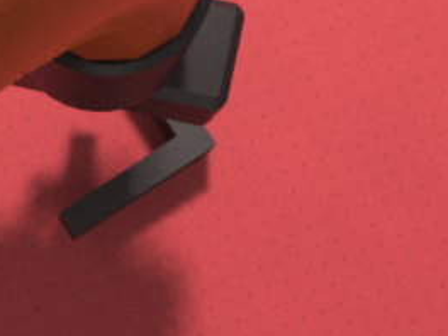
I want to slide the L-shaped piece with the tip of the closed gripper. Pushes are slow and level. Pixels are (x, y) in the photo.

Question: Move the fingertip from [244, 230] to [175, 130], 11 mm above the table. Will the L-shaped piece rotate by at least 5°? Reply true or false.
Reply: true

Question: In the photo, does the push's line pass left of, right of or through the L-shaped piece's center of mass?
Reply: Right of it

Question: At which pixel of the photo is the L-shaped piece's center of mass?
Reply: [144, 150]

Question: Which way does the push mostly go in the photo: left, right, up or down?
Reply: up
